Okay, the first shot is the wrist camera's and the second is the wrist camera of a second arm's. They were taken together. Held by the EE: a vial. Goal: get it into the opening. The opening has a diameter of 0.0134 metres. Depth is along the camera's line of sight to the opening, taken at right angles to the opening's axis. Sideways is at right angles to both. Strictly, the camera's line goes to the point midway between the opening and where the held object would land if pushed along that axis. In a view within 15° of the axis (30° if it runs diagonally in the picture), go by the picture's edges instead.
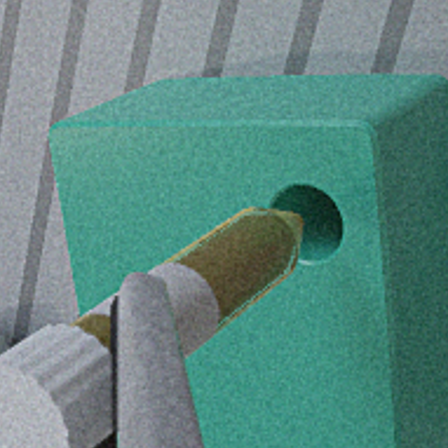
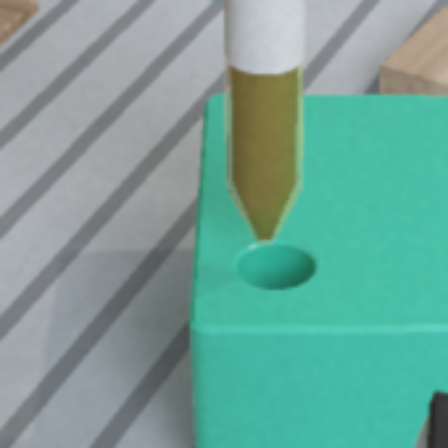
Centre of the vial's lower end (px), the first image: [294, 222]
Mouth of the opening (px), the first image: [305, 224]
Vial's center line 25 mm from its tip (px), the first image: [216, 278]
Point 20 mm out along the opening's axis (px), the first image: [249, 264]
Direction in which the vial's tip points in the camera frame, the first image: [0.57, -0.40, 0.71]
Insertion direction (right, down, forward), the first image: [0.57, -0.39, 0.73]
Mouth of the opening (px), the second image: [275, 264]
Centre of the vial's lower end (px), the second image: [264, 239]
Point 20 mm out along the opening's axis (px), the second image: [274, 166]
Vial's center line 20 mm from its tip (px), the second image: [264, 137]
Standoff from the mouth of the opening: 7.2 mm
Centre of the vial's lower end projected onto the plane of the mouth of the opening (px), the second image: [264, 274]
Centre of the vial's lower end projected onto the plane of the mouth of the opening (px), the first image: [313, 208]

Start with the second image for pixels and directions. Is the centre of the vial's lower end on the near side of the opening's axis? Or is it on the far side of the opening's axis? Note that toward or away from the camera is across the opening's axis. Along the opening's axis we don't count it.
Near side

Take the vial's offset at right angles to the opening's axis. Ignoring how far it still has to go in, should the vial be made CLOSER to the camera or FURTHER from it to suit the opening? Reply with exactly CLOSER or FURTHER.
FURTHER

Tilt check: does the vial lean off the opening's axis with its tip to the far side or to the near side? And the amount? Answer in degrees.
Near side, 1°

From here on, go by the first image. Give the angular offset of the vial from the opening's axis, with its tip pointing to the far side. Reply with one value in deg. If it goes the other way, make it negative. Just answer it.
-1

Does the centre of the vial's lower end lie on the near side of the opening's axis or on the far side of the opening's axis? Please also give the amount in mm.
Near side, 3.1 mm
